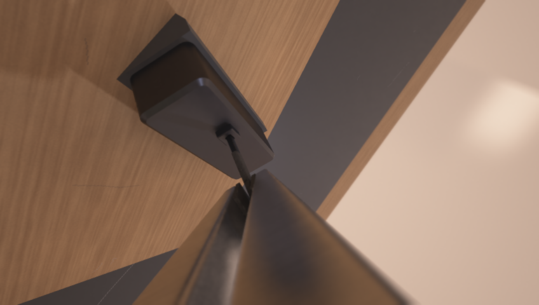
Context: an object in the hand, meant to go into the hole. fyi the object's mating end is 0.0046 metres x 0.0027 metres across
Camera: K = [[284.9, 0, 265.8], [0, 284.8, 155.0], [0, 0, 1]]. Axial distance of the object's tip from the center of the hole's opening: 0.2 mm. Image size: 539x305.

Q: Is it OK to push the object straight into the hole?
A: Yes. It's lined up and straight, so guide it straight in.
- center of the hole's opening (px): (229, 138)
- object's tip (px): (229, 138)
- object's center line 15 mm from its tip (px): (241, 164)
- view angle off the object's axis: 57°
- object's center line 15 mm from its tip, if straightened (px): (241, 164)
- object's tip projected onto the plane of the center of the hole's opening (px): (229, 138)
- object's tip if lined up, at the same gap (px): (229, 138)
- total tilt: 0°
